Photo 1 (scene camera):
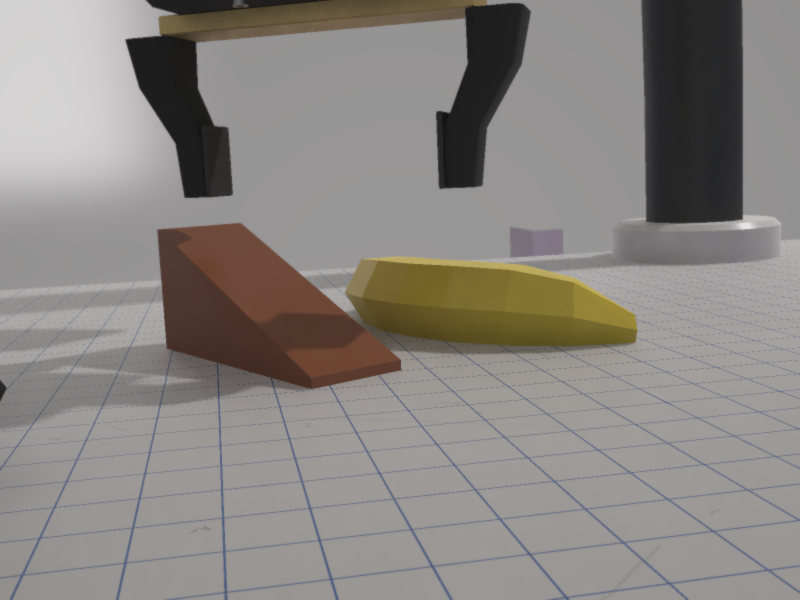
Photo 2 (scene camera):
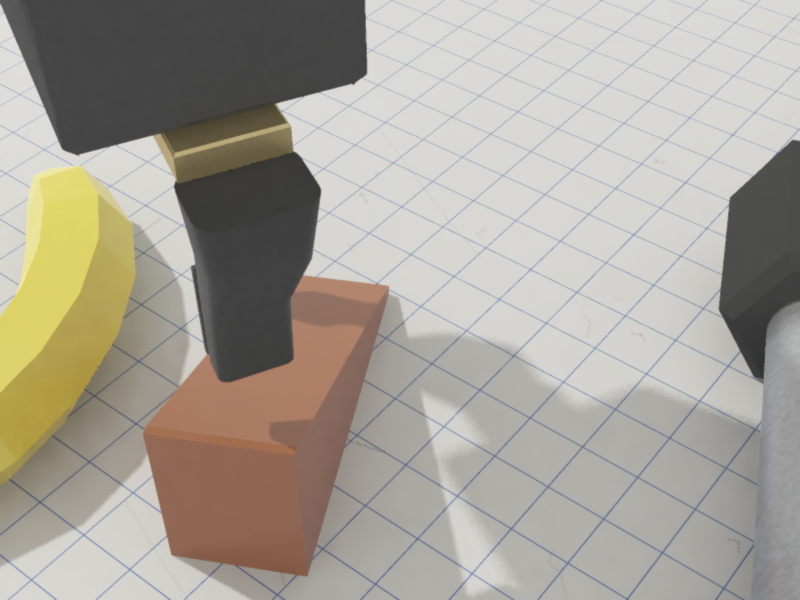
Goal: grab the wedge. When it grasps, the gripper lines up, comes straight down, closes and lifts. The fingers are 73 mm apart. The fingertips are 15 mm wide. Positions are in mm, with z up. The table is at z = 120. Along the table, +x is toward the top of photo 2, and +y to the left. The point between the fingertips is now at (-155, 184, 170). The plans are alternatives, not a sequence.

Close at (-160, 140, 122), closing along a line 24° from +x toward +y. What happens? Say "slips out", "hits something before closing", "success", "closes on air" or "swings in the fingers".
hits something before closing

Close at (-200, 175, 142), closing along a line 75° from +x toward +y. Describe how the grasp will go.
It's held firmly, and lifts cleanly.

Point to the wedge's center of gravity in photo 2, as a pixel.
(272, 413)

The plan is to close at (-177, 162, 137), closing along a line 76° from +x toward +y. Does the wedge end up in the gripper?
Yes.

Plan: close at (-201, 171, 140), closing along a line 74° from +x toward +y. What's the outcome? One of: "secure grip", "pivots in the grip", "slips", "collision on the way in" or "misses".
secure grip

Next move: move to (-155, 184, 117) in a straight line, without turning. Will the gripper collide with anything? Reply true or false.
true
